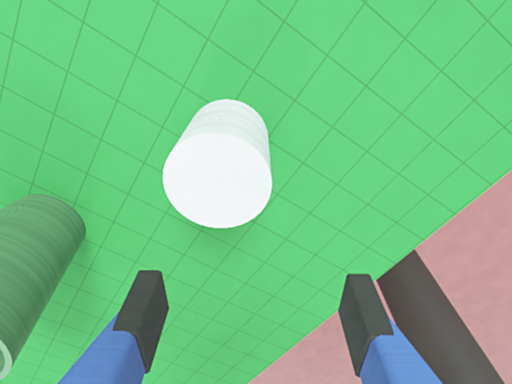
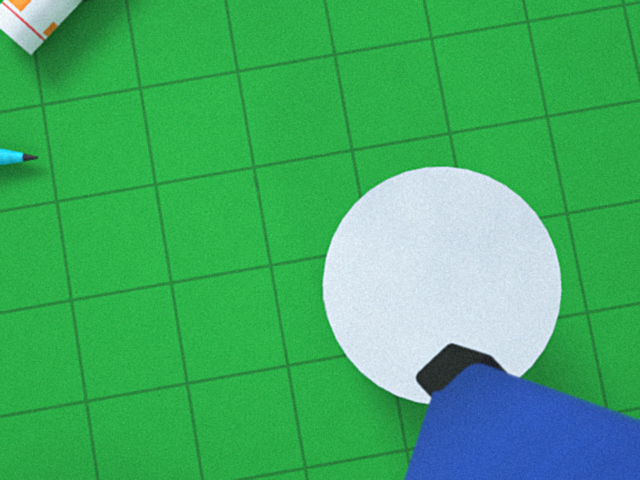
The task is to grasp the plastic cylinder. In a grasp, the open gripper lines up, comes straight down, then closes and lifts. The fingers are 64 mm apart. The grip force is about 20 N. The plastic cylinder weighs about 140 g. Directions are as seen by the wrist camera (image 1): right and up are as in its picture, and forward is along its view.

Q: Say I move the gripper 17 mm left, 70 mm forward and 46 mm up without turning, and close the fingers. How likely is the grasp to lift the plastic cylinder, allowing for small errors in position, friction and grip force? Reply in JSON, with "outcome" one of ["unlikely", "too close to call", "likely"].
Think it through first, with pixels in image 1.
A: Open fingertips: (173, 174) and (280, 176)
Their height above the table: 37 mm
Way in: clear.
The fingers overlap it by 27 mm from their tips.
Width at the pads: 54 mm
Once gripped, the pads press on it head-on.
Weight: about 140 g
Center of mass: (223, 158), 8 mm horizontally from the middle of where it's gripped
The pads can hold that.
Answer: {"outcome": "likely"}
